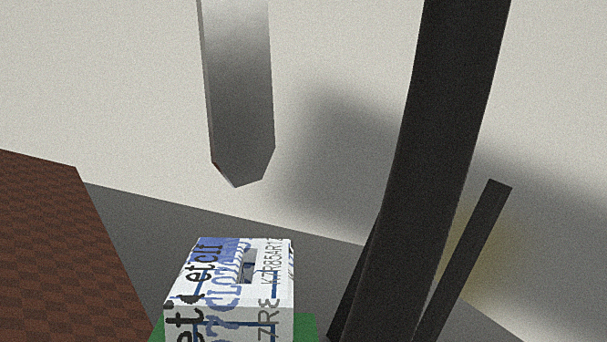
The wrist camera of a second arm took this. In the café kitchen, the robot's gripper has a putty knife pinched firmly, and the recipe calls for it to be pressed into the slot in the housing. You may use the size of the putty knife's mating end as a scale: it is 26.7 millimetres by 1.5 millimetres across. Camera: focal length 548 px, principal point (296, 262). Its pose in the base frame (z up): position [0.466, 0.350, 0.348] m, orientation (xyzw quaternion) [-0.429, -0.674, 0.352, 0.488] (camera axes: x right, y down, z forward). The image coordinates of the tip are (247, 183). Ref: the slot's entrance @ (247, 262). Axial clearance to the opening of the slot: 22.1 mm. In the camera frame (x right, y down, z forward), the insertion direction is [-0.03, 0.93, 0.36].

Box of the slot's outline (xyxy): [234, 245, 258, 282]
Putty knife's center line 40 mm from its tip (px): (236, 25)
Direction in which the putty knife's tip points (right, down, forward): [0.04, 0.94, 0.34]
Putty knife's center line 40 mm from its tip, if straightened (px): (247, 25)
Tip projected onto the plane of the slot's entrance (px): (248, 259)

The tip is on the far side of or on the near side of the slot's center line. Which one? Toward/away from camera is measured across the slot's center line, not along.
Far side

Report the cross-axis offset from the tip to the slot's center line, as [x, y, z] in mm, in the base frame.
[2.6, 0.5, -0.2]

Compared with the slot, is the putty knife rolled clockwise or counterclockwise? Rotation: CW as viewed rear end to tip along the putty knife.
Clockwise

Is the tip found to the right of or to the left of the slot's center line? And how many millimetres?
0 mm

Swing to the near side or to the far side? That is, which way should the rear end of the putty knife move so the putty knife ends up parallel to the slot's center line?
Near side

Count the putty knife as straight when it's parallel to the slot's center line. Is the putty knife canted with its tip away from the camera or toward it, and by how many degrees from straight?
Tip toward the camera, 2°

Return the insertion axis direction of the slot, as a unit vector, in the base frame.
[-0.12, 0.32, -0.94]

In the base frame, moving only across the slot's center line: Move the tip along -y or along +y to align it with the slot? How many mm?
0 mm

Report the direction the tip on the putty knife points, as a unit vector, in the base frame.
[-0.11, 0.38, -0.92]
